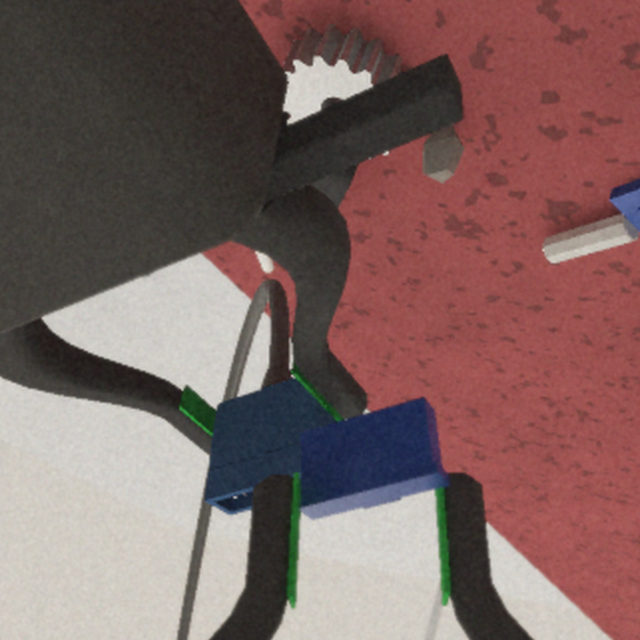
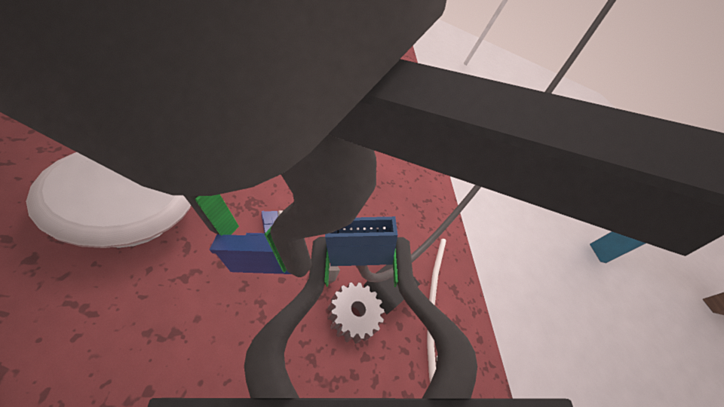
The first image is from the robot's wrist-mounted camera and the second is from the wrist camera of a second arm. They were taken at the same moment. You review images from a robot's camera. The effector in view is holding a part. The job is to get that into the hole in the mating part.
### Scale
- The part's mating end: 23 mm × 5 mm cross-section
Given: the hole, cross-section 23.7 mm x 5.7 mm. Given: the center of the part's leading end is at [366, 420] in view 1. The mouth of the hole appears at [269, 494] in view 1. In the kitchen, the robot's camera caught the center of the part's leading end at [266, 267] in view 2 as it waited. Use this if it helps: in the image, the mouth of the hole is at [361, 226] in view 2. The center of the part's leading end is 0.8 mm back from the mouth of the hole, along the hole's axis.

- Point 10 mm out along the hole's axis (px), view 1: [265, 540]
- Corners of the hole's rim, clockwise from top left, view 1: [213, 501], [310, 474], [326, 486], [231, 511]
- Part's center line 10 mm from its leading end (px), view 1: [370, 473]
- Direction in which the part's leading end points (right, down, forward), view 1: [-0.08, -0.82, 0.56]
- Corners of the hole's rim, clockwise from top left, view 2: [329, 220], [392, 219], [393, 232], [329, 233]
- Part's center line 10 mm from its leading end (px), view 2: [257, 250]
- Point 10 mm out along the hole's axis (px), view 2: [361, 210]
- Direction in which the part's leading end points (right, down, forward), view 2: [0.04, 0.66, 0.75]
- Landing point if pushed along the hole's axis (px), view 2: [267, 268]
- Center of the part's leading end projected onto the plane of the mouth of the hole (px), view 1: [366, 416]
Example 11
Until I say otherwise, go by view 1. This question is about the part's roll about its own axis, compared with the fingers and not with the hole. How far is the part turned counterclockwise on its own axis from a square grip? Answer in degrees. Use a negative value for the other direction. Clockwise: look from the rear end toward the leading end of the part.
24
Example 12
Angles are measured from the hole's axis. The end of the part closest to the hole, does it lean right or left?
It leans left.
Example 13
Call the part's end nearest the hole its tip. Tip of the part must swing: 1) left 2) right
2
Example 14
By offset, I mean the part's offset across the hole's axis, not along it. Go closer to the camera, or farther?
Farther.
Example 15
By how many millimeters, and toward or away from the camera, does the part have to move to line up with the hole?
31.2 mm away from the camera.
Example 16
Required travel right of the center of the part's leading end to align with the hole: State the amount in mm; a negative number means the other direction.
-17.4
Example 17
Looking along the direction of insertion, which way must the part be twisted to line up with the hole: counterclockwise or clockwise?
counterclockwise
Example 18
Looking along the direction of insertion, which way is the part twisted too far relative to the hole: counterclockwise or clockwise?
clockwise
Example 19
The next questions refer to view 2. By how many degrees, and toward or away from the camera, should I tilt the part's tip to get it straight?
3 degrees, away from the camera.
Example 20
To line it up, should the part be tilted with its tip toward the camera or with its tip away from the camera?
Tilt it 3° with its tip away from the camera.
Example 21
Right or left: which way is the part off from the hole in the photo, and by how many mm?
Left, 35.0 mm
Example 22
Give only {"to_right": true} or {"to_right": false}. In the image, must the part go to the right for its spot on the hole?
{"to_right": true}
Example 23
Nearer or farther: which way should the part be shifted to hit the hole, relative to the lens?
Farther
